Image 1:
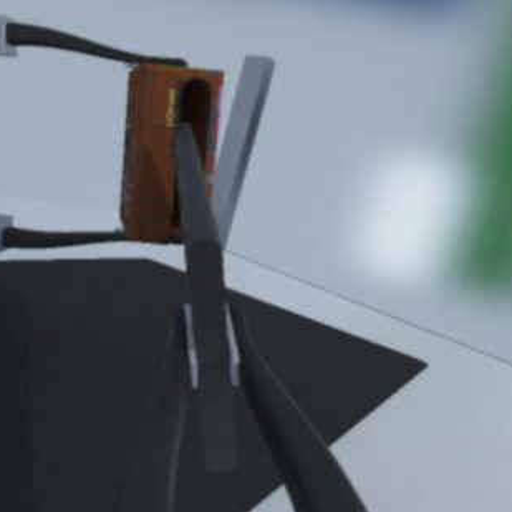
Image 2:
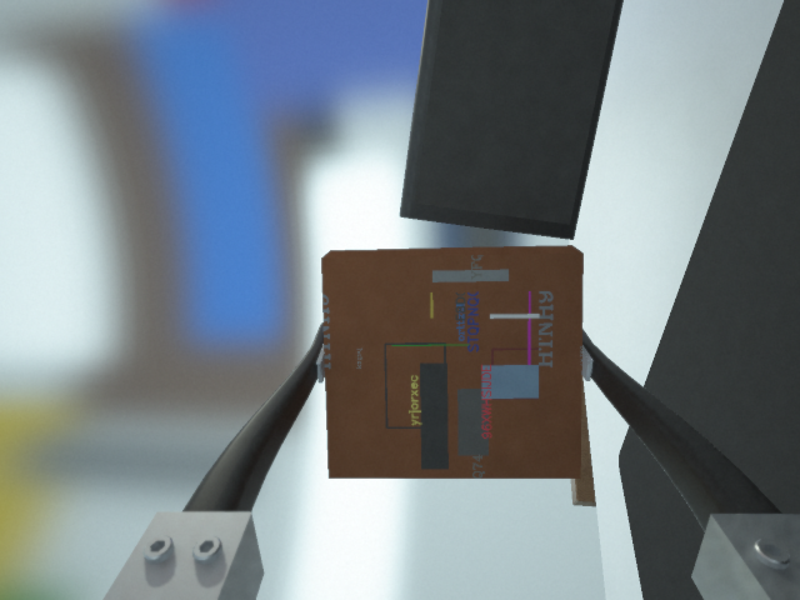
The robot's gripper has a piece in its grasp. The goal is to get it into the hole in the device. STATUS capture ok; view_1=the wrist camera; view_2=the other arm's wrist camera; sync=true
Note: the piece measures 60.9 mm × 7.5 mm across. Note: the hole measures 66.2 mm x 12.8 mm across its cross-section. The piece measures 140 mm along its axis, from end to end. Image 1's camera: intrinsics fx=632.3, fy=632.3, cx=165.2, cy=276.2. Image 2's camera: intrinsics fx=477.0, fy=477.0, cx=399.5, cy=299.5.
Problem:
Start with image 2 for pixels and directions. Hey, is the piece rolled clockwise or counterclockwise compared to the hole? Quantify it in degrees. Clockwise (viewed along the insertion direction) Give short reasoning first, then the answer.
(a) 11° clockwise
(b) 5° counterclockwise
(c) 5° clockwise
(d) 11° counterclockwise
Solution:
Across its leading end, its midline runs from [400, 217] to [571, 239]
Matched to the hole, that would run from [399, 216] to [577, 240]
So it's rolled about 11° counterclockwise
=> d
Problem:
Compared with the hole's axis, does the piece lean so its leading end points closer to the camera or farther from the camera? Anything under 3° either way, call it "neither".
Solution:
farther
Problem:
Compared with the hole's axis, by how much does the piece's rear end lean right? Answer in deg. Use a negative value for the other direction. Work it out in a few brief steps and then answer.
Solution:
Leading end at [488, 228]
50 mm back along its center line: [515, 69]
If it were straight, that would be at [487, 74]
The difference has a component of 26.5 px right
At about 3.18 px/mm, that's 26.5 / 3.18 = 8.3 mm
Its rear end leans asin(8.3 / 50) = 10° that way, so its leading end points left
=> 10
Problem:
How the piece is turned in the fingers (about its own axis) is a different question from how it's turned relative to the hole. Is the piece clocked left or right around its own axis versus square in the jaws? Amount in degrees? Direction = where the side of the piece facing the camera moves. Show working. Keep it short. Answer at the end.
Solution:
Across its leading end, its midline runs from [400, 217] to [571, 239]
Square in the fingers, that would run from [399, 216] to [573, 239]
So it's rolled about 3° right
=> 3° right
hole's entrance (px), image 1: [190, 158]
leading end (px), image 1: [187, 194]
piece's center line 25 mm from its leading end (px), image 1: [190, 212]
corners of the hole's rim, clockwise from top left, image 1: [183, 77], [212, 80], [198, 233], [169, 232]
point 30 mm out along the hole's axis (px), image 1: [204, 164]
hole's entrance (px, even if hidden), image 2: [443, 249]
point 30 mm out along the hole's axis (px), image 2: [443, 159]
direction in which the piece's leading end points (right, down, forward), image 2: [-0.13, 0.97, 0.20]
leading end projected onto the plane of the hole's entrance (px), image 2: [488, 248]
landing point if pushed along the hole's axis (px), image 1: [185, 192]
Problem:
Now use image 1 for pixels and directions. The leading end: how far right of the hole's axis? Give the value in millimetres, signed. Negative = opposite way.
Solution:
-2.3
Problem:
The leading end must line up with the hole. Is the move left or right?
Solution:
right
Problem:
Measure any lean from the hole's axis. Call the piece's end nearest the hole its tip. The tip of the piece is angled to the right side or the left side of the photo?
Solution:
It is angled to the right side.
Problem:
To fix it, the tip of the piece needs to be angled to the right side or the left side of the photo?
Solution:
It needs to be angled to the left side.
